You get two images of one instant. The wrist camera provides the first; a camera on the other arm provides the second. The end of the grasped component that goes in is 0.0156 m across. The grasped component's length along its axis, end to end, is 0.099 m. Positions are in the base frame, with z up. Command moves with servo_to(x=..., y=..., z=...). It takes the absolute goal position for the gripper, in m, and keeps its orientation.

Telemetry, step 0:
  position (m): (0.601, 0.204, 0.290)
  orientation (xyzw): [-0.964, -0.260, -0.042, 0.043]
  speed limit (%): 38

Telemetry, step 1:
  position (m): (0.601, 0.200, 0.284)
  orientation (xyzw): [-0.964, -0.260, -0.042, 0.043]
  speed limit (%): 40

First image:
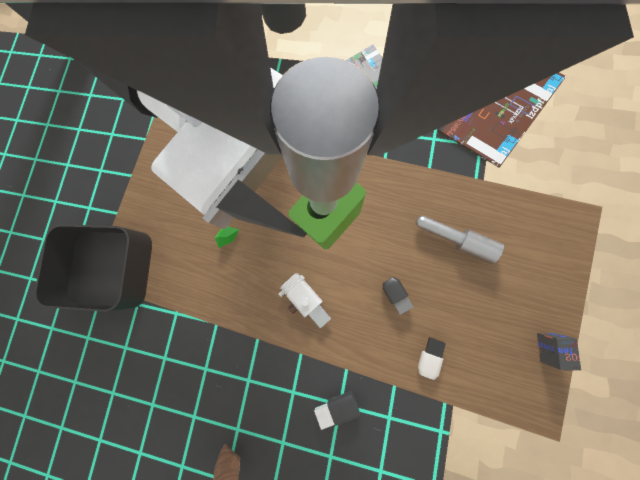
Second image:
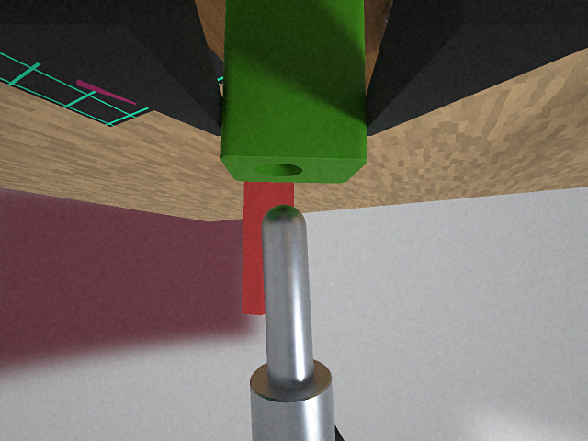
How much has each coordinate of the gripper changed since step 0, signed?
(0.000, -0.004, -0.006)

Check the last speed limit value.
40%
